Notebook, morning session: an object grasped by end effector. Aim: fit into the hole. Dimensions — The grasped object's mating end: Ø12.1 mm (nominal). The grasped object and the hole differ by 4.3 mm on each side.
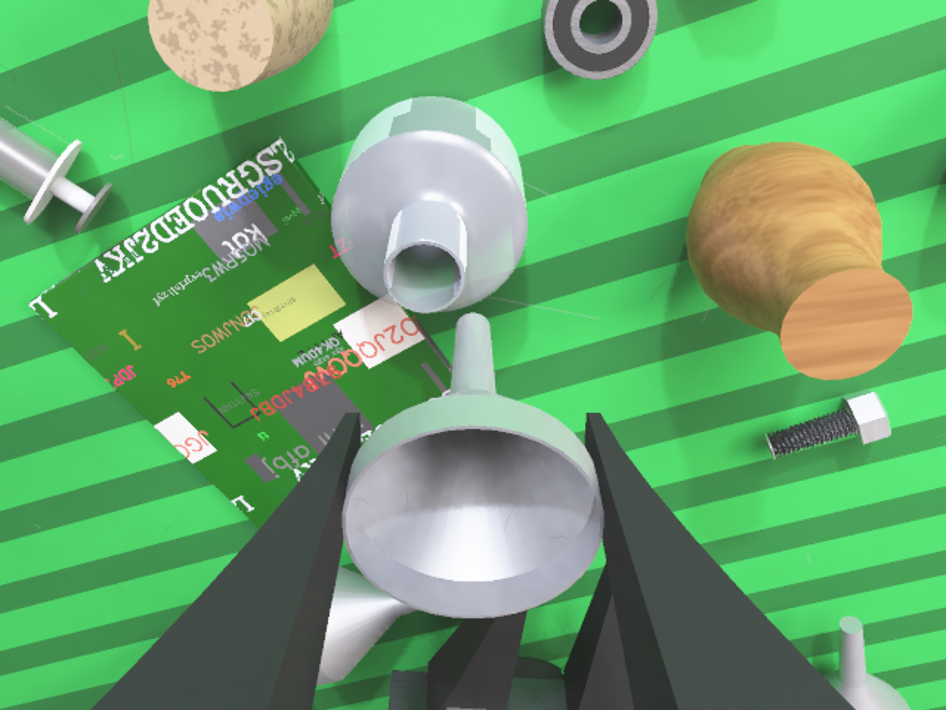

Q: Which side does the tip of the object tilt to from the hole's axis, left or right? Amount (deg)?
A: 0.0°
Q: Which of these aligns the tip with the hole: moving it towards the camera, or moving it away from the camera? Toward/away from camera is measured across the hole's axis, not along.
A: towards
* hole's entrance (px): [424, 277]
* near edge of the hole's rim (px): [425, 244]
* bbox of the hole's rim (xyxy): [387, 244, 460, 309]
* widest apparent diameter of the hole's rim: 74 px
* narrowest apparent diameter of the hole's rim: 65 px
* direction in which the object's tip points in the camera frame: [0.00, -0.54, 0.84]
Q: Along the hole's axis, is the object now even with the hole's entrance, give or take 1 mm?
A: no
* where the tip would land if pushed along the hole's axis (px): [472, 318]
